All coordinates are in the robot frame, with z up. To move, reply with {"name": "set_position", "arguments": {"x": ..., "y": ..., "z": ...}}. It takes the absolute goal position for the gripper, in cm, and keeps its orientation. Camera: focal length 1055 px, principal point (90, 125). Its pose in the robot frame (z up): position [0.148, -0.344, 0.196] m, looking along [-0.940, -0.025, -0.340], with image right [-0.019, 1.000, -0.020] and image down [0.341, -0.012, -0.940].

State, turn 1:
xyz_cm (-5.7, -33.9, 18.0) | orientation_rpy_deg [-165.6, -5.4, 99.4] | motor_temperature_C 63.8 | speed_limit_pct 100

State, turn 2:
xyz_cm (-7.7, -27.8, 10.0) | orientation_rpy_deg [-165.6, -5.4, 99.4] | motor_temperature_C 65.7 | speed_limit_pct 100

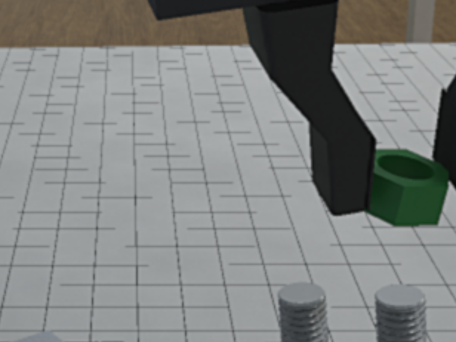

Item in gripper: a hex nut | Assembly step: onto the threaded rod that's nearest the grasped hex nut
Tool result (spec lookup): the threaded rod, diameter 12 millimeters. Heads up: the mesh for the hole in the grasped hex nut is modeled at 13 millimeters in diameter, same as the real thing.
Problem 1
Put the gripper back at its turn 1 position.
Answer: {"name": "set_position", "arguments": {"x": -5.7, "y": -33.9, "z": 18.0}}
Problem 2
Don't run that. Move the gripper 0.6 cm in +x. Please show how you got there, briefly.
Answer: Now at (-7.7, -27.8, 10.0)
Move by (0.6, 0.0, 0.0)
x: -7.7 + 0.6 = -7.1
y: -27.8 + 0.0 = -27.8
z: 10.0 + 0.0 = 10.0
Answer: {"name": "set_position", "arguments": {"x": -7.1, "y": -27.8, "z": 10.0}}
